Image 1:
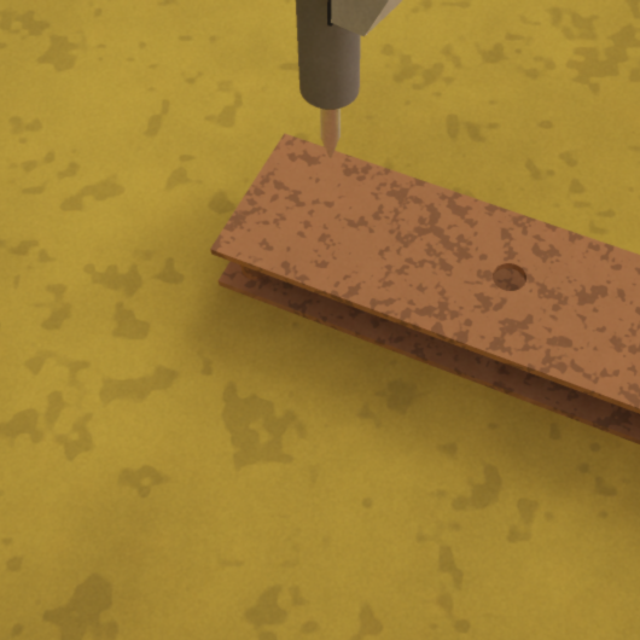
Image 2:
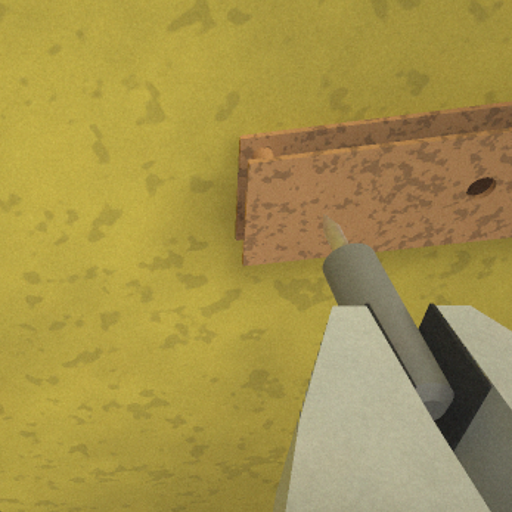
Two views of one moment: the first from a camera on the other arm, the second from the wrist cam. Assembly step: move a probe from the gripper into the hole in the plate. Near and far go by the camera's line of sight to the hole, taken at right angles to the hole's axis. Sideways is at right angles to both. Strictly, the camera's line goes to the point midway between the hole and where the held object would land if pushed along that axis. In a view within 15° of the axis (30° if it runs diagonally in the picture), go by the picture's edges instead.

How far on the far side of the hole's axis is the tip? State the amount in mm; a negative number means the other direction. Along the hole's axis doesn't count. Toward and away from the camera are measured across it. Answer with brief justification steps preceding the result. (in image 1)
Image 1: tip at [330, 157], hole at [509, 277]
Image 2: tip at [324, 215], hole at [481, 188]
Let g be the gap along the axis, d the offset away from image 1's camera, and s the offset to the right in image 1
s ≈ -35.7 mm
In image 1 it looks 16.1 mm out along the axis: 0.59 g + 0.8 d + 0.13 s = 16.1
In image 2 it looks -13.2 mm out along the axis: 0.73 g - 0.64 d + 0.23 s = -13.2
Solving: g = 9.7 mm, d = 18.8 mm
=> 18.8
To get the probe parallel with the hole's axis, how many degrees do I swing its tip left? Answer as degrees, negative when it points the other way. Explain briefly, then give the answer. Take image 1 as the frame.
Tip at [330, 157]
20 mm back along its center line: [329, 74]
If it were straight, that would be at [325, 77]
The difference has a component of 3.4 px right
At about 5.71 px/mm, that's 3.4 / 5.71 = 0.6 mm
Its tail end leans asin(0.6 / 20) = 2° that way, so its tip points left
=> -2
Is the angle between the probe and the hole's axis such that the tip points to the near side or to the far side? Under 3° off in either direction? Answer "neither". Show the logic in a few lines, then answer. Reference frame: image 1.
If it were straight, the probe would be seen about 42° from end-on
It's seen about 44° from end-on
Its tail end leans 44 - 42 = 2° to the far side, so its tip points to the near side
=> neither
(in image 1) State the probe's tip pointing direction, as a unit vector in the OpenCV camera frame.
[-0.03, 0.48, 0.88]
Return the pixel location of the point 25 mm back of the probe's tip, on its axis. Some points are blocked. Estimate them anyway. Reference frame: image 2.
[361, 289]
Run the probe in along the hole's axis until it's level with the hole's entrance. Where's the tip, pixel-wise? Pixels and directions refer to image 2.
[313, 190]
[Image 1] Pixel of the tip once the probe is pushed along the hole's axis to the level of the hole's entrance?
[332, 190]
